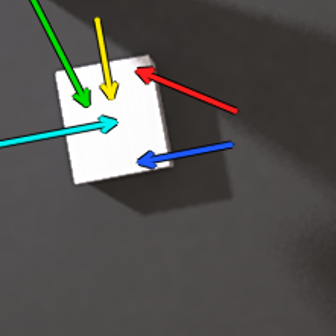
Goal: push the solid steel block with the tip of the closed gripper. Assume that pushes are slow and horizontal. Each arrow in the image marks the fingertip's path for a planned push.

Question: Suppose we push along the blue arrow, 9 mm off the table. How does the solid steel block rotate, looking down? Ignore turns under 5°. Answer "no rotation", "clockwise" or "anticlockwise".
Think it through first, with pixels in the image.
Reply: The push goes from (230, 144) to (140, 161).
In the image, it goes mostly left.
The center of mass is at (116, 121).
The push's line passes below the center of mass.
Pushing left, below the center of mass, turns it clockwise.
Answer: clockwise
